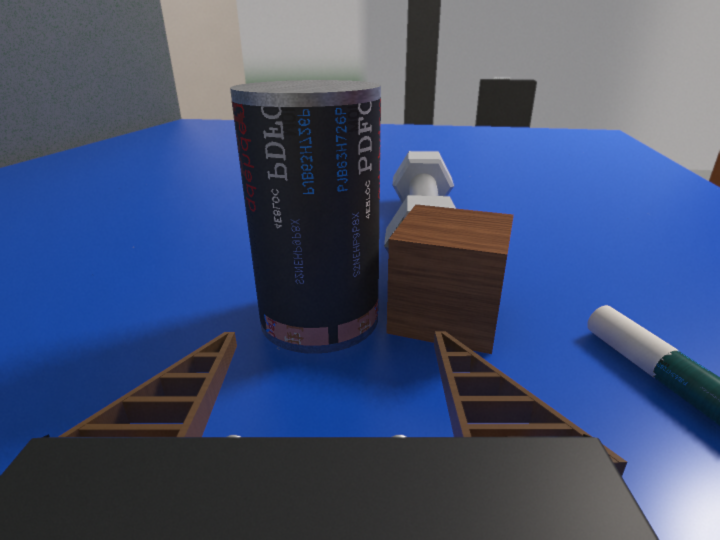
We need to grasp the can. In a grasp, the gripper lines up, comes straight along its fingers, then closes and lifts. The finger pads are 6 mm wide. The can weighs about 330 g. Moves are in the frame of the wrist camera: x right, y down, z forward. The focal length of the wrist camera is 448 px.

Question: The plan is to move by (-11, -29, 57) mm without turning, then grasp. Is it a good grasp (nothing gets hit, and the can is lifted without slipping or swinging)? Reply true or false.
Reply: false

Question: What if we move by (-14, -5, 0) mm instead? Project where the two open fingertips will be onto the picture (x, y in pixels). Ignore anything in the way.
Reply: (193, 325) and (392, 324)

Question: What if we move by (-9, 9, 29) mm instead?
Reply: (233, 350) and (400, 350)

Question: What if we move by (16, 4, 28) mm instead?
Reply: (293, 337) and (462, 336)

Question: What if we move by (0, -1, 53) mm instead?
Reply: (267, 319) and (415, 318)
